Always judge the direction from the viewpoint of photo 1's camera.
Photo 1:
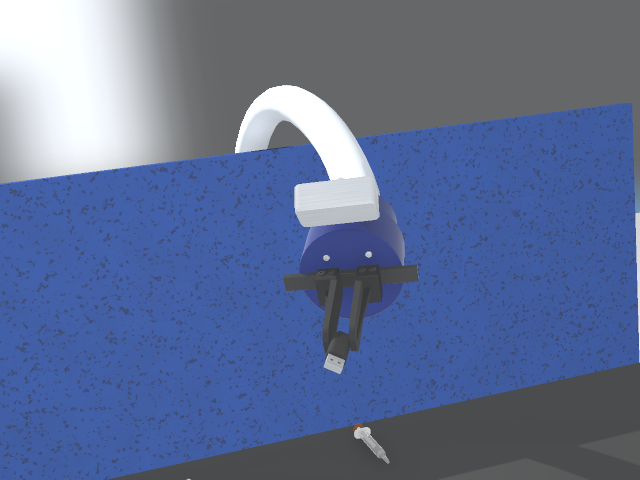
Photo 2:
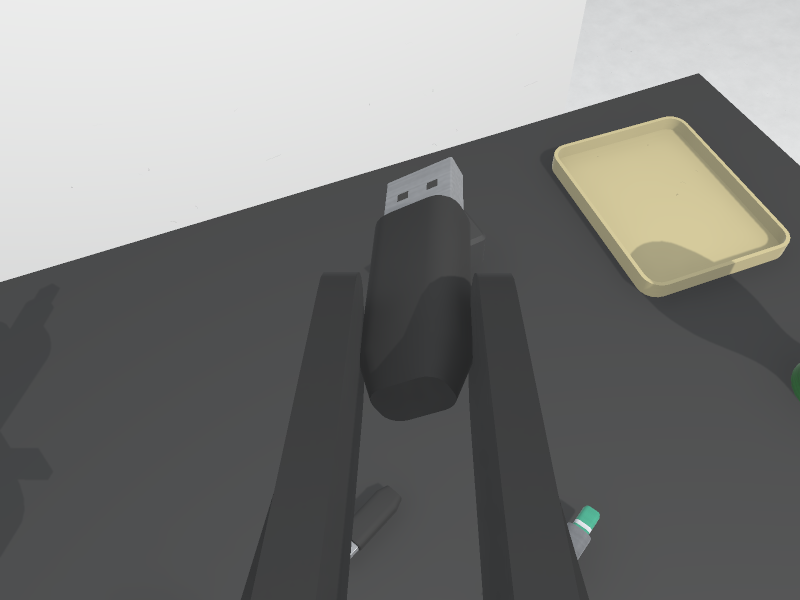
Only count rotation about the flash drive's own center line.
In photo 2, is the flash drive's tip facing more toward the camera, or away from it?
away
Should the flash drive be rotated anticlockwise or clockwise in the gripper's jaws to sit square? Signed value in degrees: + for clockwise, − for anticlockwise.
-29
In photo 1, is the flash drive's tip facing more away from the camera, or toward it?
toward
